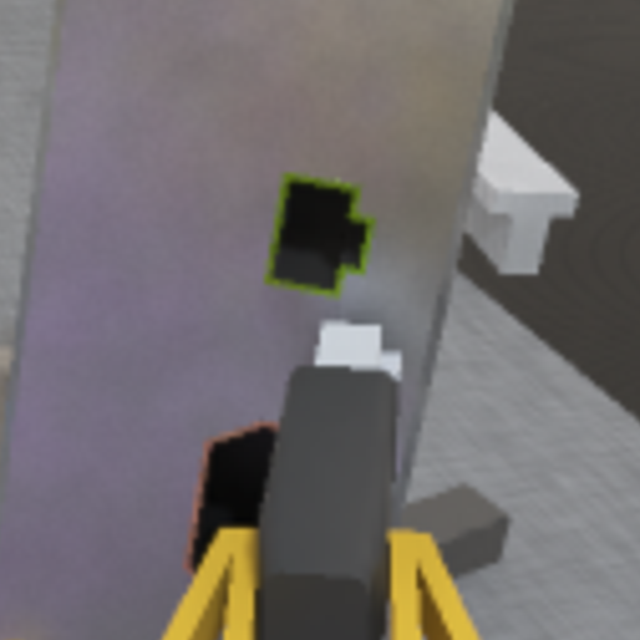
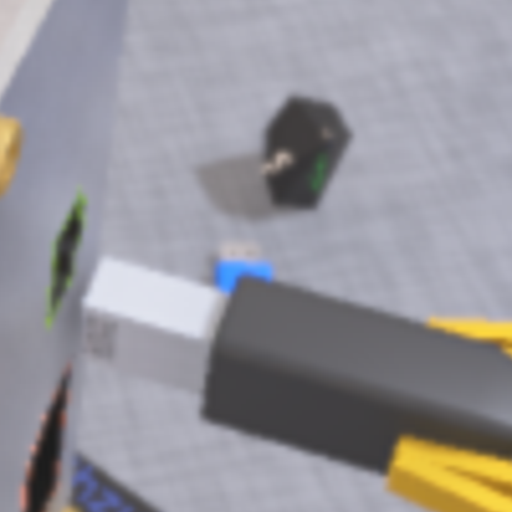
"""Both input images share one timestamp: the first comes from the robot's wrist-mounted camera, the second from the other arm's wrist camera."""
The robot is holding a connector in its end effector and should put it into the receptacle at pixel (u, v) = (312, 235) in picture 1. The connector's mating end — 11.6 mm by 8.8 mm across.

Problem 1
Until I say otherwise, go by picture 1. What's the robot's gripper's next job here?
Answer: Twist the connector 9° clockwise, as seen from its back end. Shift the connector 7 mm to the left and 15 mm toward the viewer. Then push it straight in.
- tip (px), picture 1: (351, 369)
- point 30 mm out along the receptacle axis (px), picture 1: (284, 363)
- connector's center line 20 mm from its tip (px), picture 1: (338, 463)
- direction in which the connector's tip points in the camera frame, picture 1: [0.09, -0.32, 0.94]
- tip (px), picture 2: (90, 308)
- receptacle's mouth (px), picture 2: (63, 260)
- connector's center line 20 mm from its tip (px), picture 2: (262, 359)
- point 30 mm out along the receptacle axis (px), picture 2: (343, 341)
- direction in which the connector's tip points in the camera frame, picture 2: [-0.93, -0.30, 0.22]
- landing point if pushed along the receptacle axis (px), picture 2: (75, 304)
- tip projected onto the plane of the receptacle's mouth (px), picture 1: (352, 362)
